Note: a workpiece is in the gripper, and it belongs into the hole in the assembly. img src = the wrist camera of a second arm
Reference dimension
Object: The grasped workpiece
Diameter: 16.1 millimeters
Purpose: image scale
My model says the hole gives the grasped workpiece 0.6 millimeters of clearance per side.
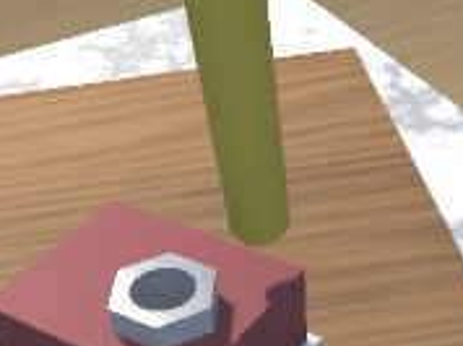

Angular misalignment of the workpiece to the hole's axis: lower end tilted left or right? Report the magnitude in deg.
right, 4 degrees
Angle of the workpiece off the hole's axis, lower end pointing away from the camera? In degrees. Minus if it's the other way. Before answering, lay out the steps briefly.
If it were straight, the workpiece would be seen about 54° from end-on
It's seen about 35° from end-on
Its upper end leans 54 - 35 = 19° toward the camera, so its lower end points away from the camera
So: 19
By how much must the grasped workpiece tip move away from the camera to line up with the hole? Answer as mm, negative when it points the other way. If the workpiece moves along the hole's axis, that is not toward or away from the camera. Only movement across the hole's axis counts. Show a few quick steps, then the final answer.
Lower end at (259, 220), hole at (162, 288)
Gap along the axis ≈ 7.3 mm
Pushed straight in, it lands at (260, 243)
Its miss has a component of 34.7 px away from the camera
Scale that way ≈ 2.4 px/mm
Offset = 34.7 / 2.4 = 14.5 mm
So: -14.5
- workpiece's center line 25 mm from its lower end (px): (249, 159)
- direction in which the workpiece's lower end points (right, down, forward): [0.10, 0.45, 0.89]
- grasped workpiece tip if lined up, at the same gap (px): (159, 266)
